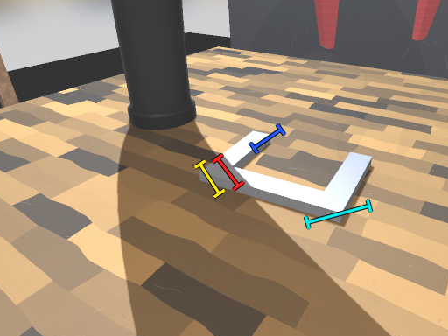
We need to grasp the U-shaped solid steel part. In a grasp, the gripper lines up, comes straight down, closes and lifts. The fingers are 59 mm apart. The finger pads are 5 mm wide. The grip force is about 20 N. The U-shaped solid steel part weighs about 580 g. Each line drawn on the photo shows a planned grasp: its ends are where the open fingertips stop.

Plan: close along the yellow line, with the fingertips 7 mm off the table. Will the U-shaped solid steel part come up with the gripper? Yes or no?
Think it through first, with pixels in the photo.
Open fingertips: (200, 164) and (219, 193)
Way in: clear.
The fingers overlap it by 4 mm from their tips.
They only catch its edge, so the first finger pushes it aside.
Answer: No
